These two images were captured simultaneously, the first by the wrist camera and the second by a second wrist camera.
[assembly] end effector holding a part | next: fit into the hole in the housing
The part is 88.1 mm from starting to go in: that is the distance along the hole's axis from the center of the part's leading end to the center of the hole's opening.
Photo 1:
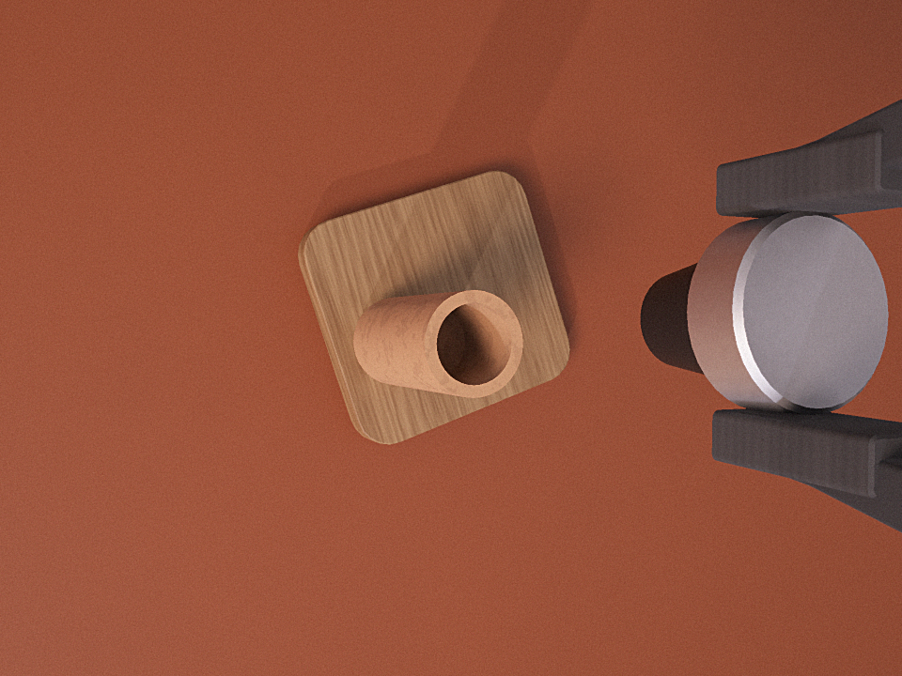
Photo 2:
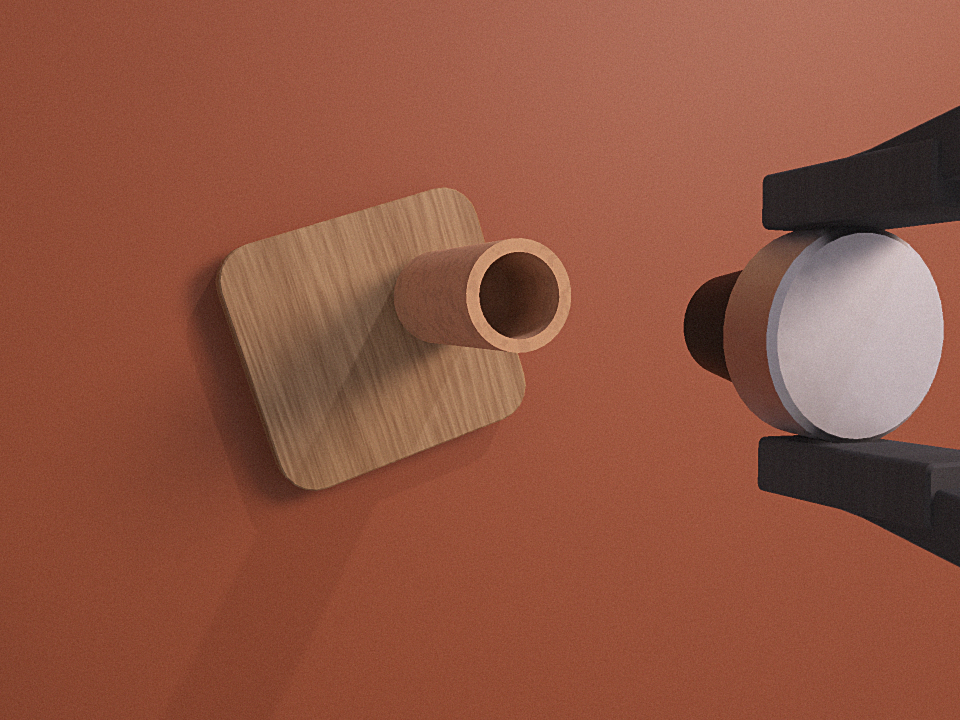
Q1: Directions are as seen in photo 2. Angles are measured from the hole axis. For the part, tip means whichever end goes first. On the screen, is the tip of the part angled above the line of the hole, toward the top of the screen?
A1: Yes
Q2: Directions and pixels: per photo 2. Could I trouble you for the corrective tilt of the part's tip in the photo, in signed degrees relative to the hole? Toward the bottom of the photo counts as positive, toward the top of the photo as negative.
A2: +2°
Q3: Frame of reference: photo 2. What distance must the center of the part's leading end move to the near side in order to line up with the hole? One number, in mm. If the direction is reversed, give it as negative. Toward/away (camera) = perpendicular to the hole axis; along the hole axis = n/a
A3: -0.4
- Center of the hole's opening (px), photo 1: [474, 344]
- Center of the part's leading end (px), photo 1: [679, 319]
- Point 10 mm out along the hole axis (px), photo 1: [490, 344]
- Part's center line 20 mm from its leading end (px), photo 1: [758, 315]
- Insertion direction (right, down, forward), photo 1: [-0.39, -0.01, 0.92]
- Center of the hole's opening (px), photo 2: [519, 295]
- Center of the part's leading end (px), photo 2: [726, 325]
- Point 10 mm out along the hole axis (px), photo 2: [536, 295]
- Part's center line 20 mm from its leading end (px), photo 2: [804, 331]
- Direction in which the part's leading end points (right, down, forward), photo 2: [-0.35, -0.08, 0.94]
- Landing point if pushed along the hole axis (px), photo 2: [518, 318]
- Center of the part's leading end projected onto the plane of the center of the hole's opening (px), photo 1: [475, 322]
